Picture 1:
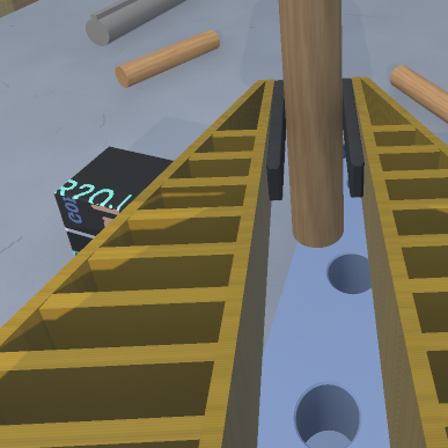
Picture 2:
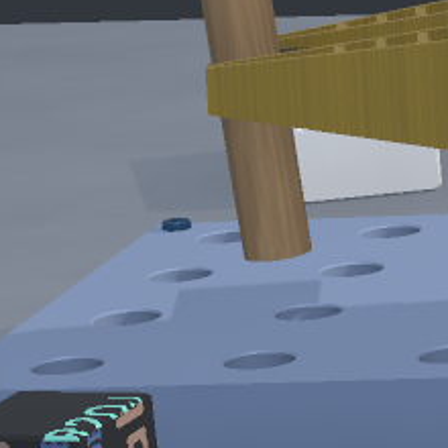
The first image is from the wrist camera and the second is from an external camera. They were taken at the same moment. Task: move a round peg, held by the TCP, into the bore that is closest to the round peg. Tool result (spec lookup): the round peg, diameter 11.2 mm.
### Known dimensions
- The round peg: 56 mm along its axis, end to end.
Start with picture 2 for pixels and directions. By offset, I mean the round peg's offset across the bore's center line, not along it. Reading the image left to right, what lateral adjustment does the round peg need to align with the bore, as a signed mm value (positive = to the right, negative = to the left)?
-5 mm
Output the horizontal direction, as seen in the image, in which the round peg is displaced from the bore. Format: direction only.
right
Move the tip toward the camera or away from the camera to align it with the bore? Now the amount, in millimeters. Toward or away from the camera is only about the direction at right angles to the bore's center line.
8 mm away
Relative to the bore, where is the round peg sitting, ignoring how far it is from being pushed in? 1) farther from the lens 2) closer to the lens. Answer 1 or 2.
2
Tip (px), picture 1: (318, 229)
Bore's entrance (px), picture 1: (352, 271)
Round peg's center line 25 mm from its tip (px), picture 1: (314, 130)
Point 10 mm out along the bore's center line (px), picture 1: (352, 242)
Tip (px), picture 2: (278, 253)
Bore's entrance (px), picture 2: (259, 359)
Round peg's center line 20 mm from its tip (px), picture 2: (258, 135)
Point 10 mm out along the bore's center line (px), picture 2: (253, 302)
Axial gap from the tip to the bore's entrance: 20 mm
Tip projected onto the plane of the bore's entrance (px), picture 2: (289, 368)
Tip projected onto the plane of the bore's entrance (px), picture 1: (319, 291)
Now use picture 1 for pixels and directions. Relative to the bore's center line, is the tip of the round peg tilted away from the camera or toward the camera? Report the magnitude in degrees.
3° toward
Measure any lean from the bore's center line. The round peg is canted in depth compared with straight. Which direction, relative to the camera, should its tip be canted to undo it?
Away from the camera
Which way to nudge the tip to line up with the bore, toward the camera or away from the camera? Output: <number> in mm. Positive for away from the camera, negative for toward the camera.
6
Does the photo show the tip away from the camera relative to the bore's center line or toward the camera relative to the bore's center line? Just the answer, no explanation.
Toward
